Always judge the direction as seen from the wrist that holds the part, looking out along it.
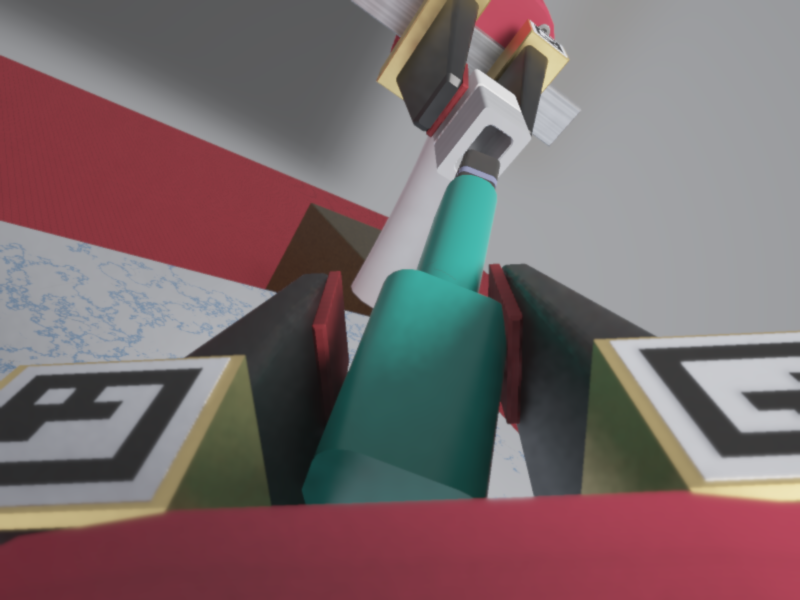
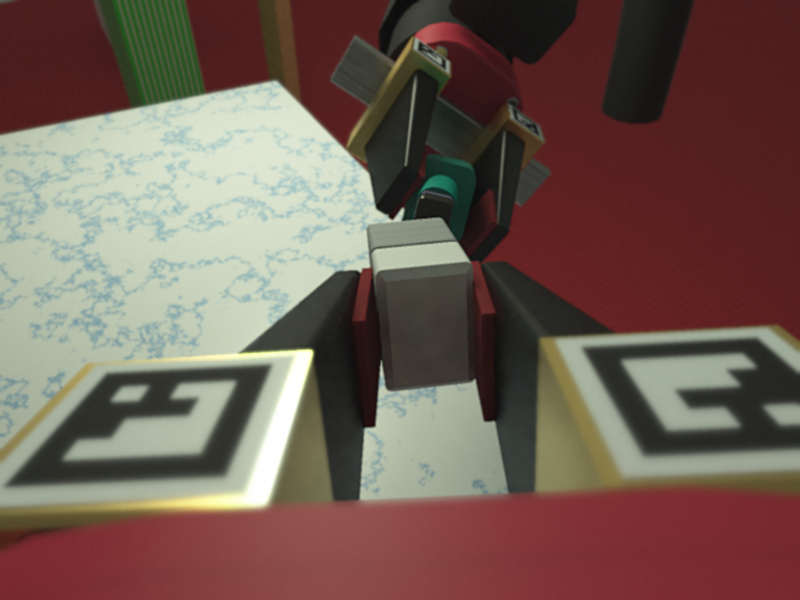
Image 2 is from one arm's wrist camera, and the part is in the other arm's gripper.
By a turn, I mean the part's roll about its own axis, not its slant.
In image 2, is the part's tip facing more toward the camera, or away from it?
toward
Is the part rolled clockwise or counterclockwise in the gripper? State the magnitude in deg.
20.0 degrees clockwise
